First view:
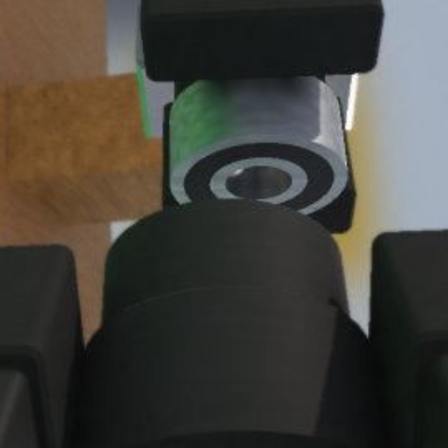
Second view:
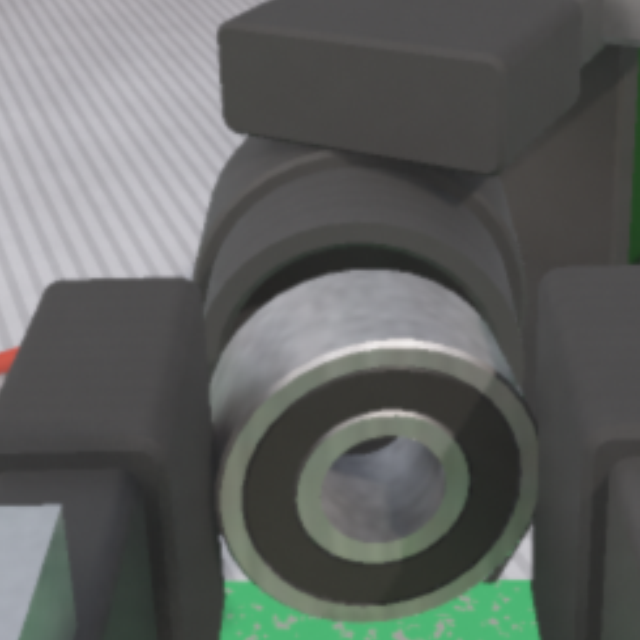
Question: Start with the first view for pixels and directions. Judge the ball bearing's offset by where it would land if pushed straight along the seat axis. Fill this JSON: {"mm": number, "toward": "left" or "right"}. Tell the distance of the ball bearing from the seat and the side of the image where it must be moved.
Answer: {"mm": 4, "toward": "left"}
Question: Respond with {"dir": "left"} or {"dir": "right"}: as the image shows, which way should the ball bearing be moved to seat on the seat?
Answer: {"dir": "left"}
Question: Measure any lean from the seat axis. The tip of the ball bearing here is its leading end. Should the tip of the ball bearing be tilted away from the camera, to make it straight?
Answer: No
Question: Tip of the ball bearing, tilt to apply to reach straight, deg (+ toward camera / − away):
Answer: 8.9°
